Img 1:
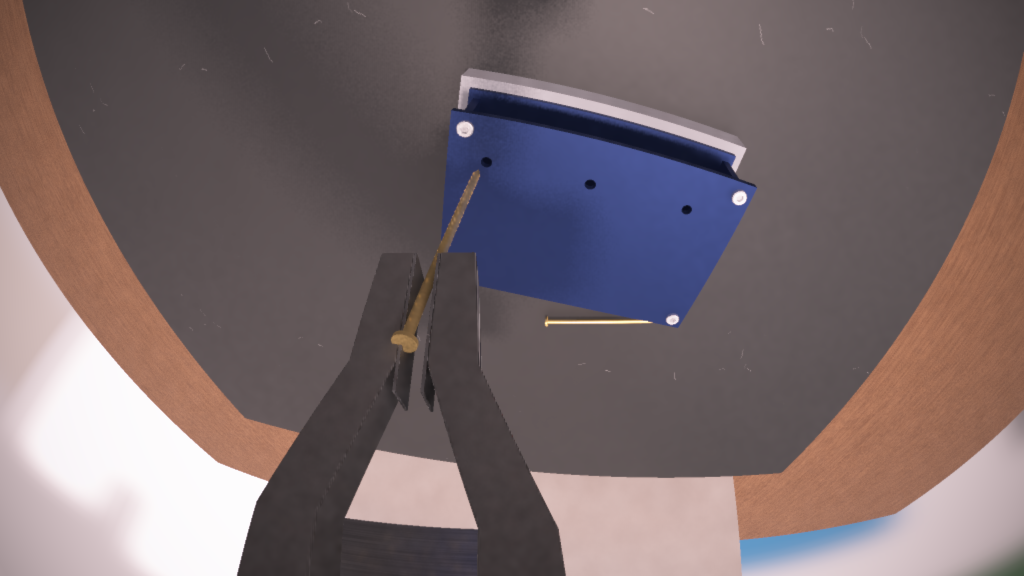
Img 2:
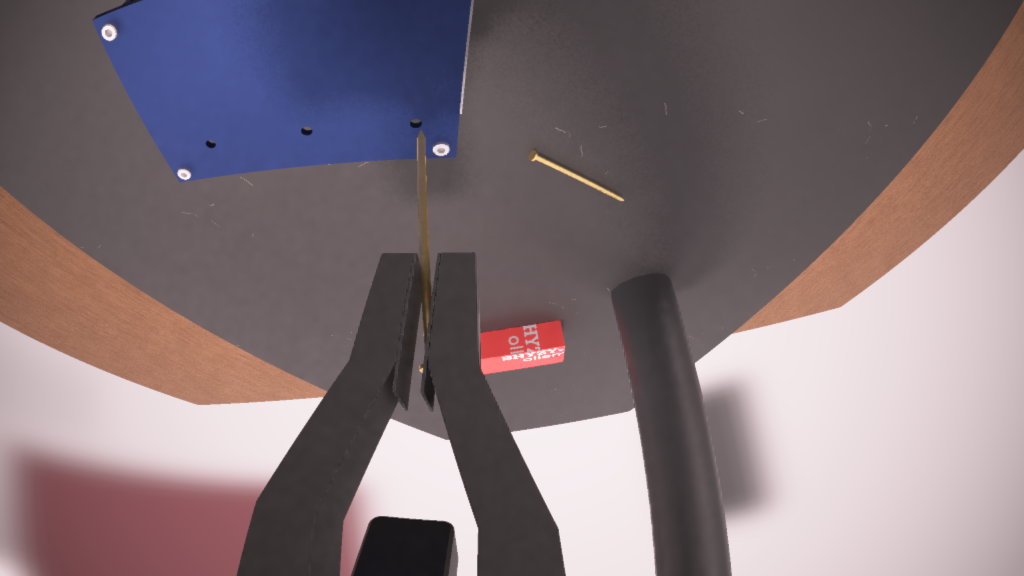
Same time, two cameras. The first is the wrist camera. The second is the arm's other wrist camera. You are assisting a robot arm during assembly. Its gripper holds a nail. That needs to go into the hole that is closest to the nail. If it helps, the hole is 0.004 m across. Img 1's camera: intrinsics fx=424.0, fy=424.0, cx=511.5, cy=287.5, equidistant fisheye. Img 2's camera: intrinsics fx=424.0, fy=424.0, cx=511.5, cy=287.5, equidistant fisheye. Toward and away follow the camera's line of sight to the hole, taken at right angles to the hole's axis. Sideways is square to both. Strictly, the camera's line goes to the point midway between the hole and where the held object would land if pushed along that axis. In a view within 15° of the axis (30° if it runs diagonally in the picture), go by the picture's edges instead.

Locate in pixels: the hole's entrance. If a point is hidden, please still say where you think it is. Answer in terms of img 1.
(486, 162)

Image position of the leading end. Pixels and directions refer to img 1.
(478, 169)

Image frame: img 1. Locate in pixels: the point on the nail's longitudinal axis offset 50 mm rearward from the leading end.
(437, 262)

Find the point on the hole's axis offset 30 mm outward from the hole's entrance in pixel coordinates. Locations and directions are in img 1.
(466, 207)

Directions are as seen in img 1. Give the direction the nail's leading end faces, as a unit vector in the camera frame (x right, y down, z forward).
[0.14, -0.67, 0.73]

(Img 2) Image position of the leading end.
(421, 130)

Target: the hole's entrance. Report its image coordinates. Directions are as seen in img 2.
(415, 123)

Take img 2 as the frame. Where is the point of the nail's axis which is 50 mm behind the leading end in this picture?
(425, 269)

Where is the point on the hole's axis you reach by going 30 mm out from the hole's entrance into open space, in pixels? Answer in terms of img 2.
(416, 194)

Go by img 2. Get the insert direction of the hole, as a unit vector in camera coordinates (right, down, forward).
[-0.14, -0.90, 0.42]

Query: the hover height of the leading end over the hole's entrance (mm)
4 mm

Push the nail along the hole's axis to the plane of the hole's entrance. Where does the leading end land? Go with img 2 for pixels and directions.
(421, 120)

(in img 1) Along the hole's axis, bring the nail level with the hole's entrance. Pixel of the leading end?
(481, 164)

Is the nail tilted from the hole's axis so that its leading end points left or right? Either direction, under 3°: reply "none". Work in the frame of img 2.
none

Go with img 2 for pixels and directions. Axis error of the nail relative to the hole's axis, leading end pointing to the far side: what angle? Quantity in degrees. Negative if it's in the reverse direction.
0

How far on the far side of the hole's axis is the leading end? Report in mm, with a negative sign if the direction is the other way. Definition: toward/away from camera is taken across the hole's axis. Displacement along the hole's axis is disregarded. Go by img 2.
-1
